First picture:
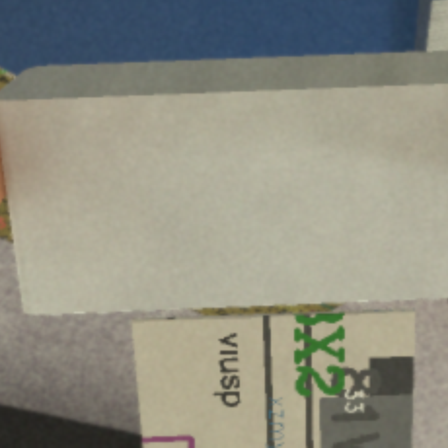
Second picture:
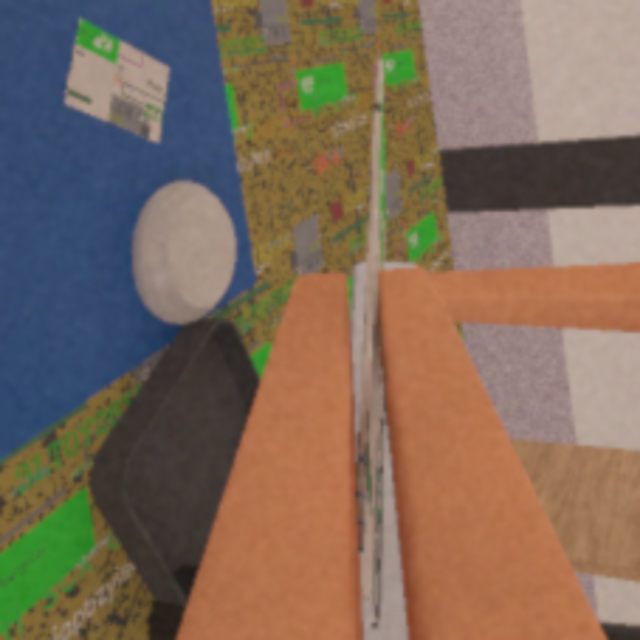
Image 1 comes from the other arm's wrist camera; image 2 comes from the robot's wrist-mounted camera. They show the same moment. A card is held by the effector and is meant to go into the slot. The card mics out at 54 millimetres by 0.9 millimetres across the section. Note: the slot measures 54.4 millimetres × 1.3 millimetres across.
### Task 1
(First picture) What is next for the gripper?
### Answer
It's lined up and straight, so slide it straight in.
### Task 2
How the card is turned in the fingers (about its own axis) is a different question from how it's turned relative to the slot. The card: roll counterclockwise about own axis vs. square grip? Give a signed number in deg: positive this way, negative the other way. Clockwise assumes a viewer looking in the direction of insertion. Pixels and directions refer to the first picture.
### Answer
-6
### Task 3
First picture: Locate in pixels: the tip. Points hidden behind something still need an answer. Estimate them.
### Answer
(273, 314)
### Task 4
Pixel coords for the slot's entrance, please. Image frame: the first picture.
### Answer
(271, 274)
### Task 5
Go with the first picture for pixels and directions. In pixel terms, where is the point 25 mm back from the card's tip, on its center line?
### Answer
(277, 422)
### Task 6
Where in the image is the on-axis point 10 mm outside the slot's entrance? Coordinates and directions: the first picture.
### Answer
(273, 319)
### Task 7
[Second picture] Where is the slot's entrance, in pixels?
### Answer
(379, 463)
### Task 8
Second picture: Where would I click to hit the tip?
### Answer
(379, 453)
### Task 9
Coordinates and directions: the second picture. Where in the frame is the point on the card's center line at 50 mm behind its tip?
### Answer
(375, 369)
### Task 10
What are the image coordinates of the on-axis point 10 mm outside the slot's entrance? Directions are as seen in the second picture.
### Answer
(379, 451)
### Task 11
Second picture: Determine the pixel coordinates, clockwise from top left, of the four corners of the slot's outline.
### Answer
(380, 334), (386, 335), (378, 620), (371, 619)
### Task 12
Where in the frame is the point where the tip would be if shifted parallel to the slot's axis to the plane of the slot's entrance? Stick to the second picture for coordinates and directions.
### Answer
(379, 463)
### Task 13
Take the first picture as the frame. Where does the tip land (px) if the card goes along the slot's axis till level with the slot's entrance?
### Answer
(272, 274)
